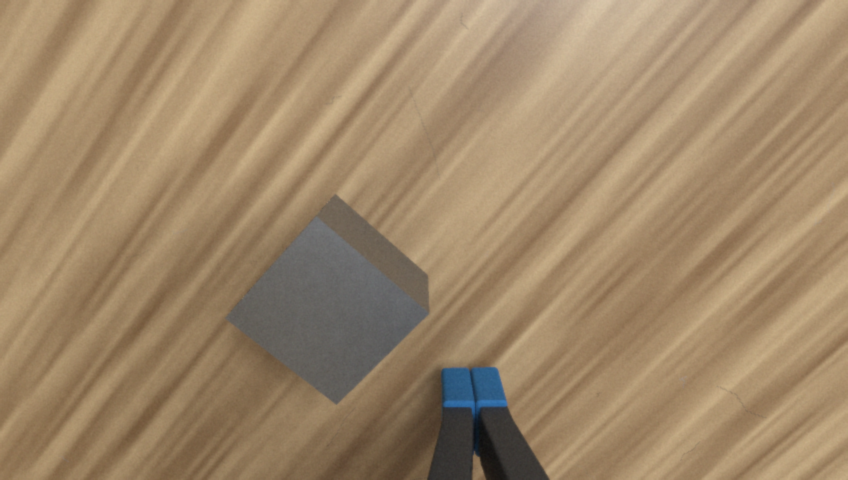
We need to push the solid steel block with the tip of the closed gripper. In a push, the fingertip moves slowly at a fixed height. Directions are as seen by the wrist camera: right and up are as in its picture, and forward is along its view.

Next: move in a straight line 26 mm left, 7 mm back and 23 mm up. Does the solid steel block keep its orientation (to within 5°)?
Yes.

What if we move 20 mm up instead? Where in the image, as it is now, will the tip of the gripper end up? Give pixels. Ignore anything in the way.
(469, 322)

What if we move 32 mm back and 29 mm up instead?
(482, 305)

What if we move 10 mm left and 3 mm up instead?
(433, 382)
